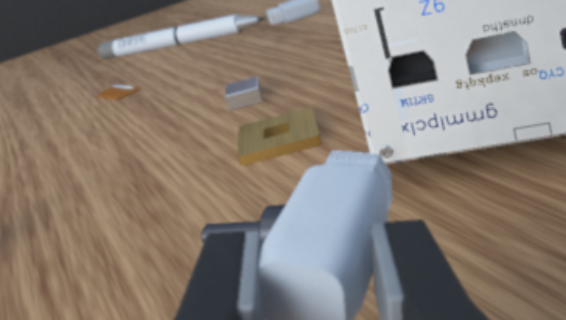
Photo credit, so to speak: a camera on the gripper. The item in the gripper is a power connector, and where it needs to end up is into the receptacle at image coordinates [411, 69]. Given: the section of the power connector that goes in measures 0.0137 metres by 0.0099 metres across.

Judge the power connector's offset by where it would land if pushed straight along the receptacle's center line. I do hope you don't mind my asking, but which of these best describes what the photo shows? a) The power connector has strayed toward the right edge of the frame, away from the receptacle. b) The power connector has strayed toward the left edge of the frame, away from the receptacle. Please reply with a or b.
b
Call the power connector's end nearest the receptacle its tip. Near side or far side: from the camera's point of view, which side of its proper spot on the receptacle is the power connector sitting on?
Near side
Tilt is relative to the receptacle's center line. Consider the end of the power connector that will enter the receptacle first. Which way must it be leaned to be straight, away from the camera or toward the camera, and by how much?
Away from the camera, 2°
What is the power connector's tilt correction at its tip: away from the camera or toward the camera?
The tip needs 2° away from the camera.
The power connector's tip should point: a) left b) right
a
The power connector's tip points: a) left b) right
b
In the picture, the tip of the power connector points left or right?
right
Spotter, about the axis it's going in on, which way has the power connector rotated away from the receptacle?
Clockwise
